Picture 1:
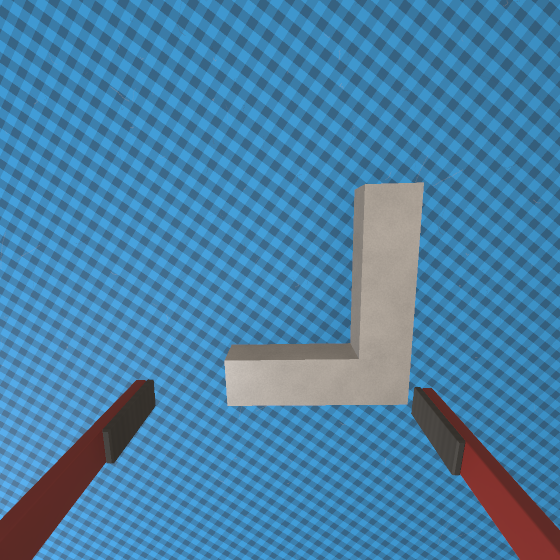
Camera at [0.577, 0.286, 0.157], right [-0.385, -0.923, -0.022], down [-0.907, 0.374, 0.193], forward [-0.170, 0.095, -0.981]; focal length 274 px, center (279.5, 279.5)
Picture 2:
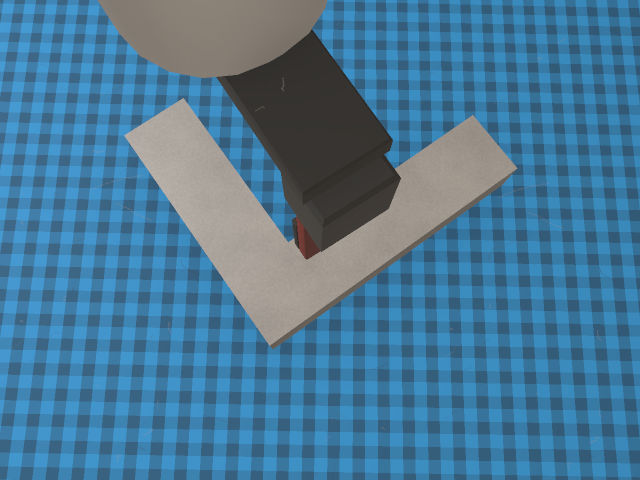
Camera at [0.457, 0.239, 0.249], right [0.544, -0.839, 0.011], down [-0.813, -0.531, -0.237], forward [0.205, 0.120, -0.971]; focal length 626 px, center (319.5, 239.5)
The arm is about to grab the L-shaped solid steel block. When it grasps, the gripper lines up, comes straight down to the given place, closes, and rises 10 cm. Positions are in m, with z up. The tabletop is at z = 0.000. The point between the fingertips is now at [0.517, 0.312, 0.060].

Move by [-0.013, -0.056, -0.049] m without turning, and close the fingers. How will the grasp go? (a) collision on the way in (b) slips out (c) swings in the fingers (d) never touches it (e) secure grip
e

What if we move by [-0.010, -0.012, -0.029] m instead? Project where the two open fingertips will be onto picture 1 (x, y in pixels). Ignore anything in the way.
[213, 365] and [415, 371]

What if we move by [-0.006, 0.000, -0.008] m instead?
[170, 393] and [408, 400]

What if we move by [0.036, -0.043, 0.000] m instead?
[214, 269] and [499, 275]

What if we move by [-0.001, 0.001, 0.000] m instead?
[154, 395] and [410, 402]
